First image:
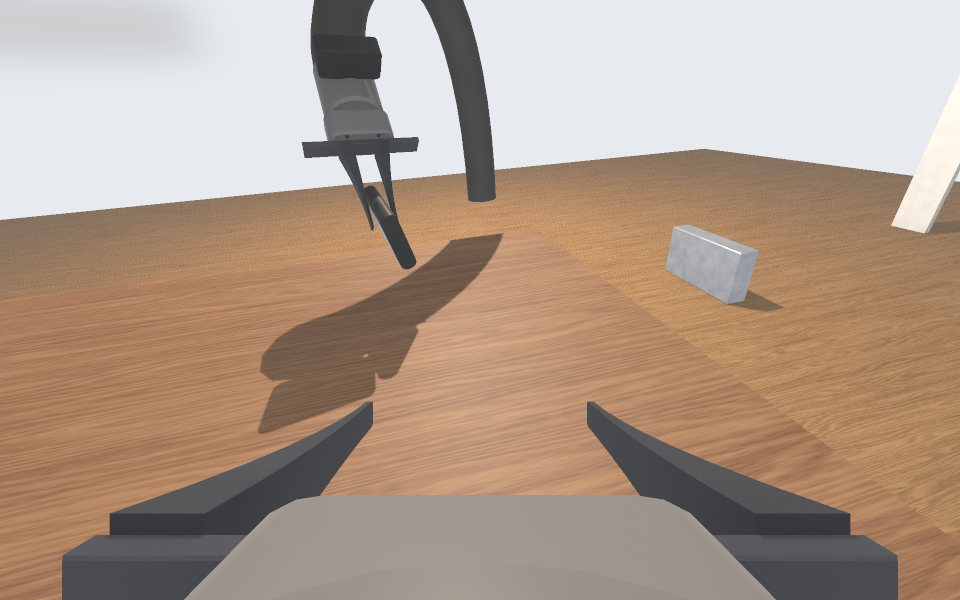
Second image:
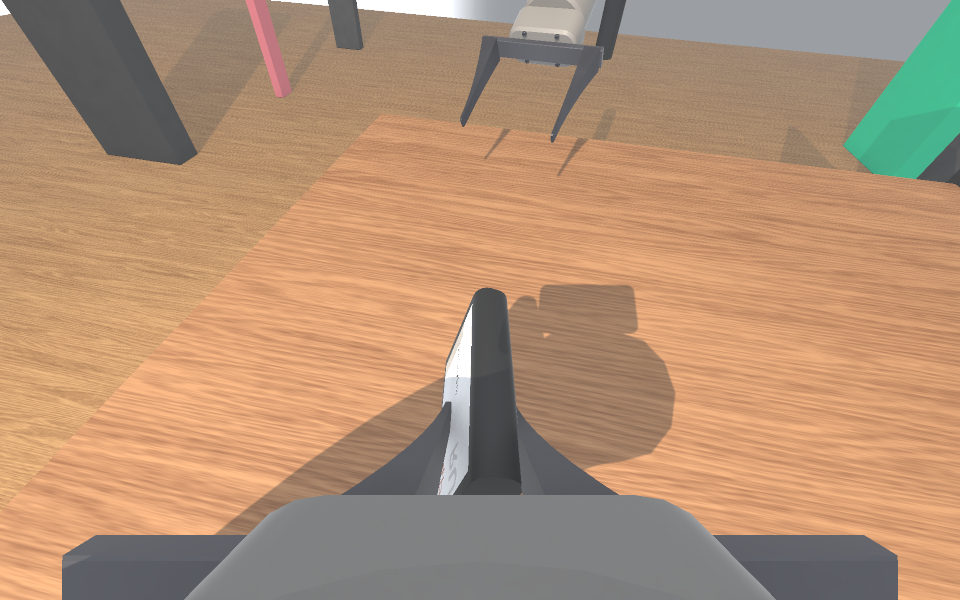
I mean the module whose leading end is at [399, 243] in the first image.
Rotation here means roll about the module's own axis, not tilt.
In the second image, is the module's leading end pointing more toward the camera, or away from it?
away
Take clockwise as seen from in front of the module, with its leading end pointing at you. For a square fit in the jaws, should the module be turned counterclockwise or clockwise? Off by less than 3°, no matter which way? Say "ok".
clockwise
